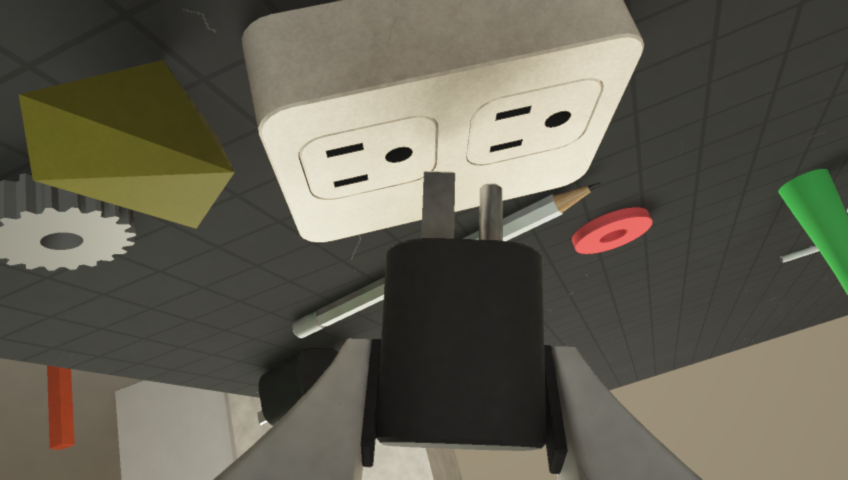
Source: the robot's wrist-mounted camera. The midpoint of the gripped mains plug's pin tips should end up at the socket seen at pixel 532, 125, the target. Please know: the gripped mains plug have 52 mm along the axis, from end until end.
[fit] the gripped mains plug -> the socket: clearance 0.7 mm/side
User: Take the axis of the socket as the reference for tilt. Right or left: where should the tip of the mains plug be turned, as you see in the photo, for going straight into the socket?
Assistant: left
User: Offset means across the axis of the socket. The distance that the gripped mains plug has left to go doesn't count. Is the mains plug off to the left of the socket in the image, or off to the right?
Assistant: It's off to the left.
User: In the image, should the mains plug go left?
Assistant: No
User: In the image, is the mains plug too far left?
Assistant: Yes
